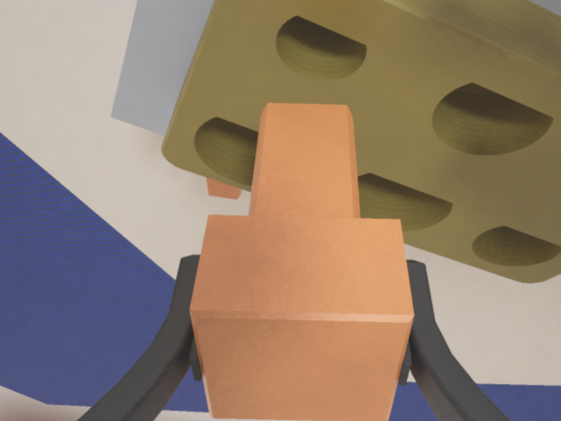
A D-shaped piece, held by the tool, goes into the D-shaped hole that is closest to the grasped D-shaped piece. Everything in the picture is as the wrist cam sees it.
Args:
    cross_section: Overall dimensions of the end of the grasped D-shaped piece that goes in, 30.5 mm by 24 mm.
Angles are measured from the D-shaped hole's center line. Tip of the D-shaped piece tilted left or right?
Left
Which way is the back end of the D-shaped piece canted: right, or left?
It's canted right.
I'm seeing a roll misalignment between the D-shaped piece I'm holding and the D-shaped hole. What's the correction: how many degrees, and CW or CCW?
23° CW
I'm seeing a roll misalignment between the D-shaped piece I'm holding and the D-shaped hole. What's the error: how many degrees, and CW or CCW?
23° CCW
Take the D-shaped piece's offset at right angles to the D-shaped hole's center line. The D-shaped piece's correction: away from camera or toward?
Toward the camera.
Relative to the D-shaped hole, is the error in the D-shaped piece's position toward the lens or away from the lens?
Away from the lens
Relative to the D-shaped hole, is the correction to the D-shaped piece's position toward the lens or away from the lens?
Toward the lens
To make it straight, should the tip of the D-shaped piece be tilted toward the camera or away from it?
The tip should be tilted 15° toward the camera.
